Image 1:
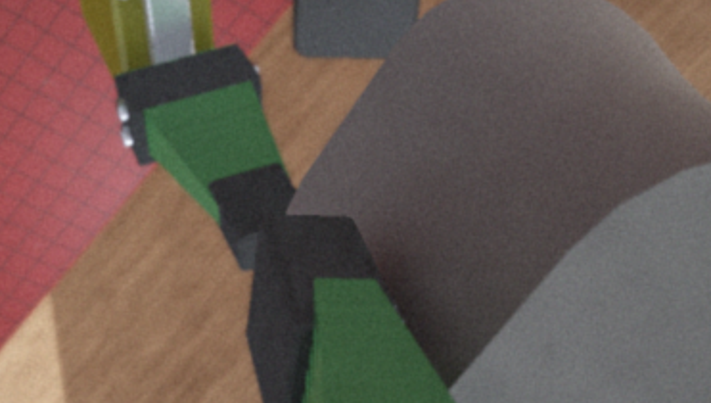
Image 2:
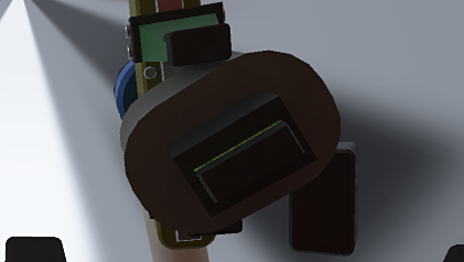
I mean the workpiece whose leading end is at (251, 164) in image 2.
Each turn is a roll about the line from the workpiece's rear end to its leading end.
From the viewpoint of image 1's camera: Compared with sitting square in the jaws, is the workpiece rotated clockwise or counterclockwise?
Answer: Clockwise
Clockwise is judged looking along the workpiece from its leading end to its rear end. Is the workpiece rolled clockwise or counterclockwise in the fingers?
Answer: Counterclockwise
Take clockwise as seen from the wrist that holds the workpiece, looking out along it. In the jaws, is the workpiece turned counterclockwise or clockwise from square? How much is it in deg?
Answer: 25.8 deg clockwise
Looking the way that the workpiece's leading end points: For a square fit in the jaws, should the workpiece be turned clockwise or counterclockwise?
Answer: Counterclockwise
